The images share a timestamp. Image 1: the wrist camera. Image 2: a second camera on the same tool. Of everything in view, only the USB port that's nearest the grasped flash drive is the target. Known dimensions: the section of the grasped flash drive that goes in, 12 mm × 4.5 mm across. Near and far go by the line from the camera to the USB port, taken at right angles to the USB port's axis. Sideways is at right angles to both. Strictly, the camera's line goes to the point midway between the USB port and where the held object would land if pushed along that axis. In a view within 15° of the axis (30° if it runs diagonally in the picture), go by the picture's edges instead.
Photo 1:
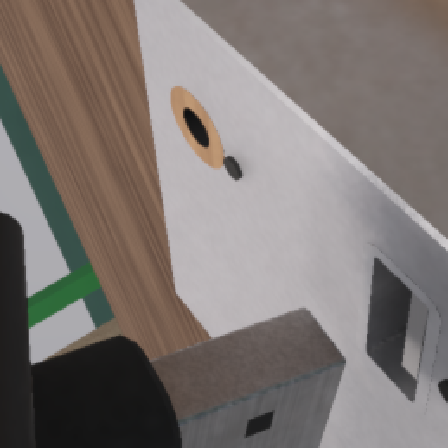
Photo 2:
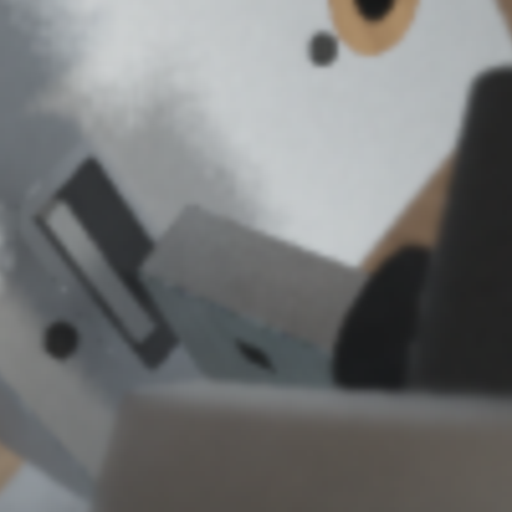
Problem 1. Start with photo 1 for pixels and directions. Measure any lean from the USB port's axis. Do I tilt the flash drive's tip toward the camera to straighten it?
Yes.
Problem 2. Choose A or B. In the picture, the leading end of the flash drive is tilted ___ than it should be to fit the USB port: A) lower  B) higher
A
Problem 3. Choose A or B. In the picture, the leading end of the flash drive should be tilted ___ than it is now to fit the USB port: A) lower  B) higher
B
